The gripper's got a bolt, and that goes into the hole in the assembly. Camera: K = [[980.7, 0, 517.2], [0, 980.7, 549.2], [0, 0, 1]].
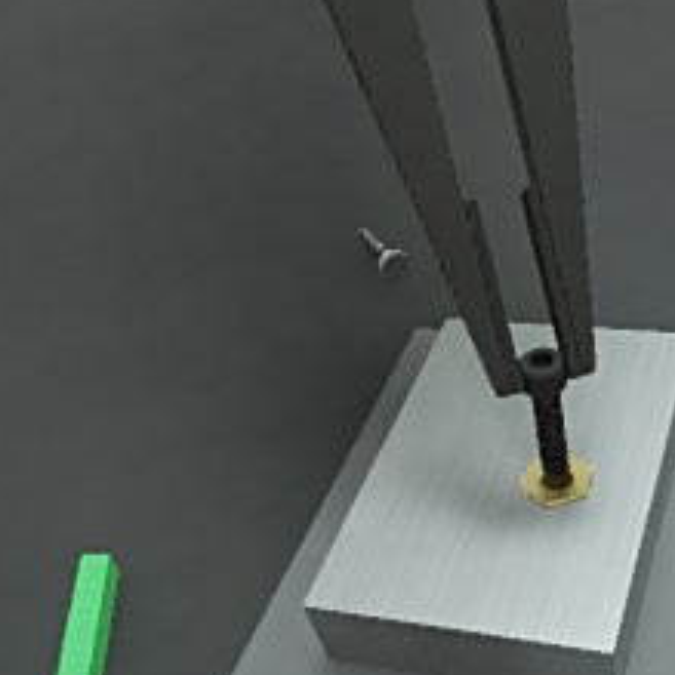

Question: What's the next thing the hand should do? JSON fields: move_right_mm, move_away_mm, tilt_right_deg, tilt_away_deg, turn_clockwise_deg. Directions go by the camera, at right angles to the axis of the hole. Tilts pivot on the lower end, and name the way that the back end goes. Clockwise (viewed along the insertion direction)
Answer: {"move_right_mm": 0.0, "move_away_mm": -0.1, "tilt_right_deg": 0, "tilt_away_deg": 0, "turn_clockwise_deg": 0}
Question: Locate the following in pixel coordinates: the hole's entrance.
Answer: (556, 476)
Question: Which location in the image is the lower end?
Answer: (555, 468)
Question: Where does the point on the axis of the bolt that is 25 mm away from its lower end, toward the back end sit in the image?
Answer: (543, 375)
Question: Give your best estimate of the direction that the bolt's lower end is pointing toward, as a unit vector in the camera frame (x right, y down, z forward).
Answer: [0.13, 0.65, 0.75]
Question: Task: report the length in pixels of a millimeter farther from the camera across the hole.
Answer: 3.3
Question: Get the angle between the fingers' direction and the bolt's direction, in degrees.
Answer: 39°
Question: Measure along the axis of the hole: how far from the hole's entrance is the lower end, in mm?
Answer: 2.3 mm
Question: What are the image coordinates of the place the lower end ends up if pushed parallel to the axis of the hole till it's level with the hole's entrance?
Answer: (556, 475)
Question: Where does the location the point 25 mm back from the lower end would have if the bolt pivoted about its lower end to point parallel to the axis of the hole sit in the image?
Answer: (543, 375)
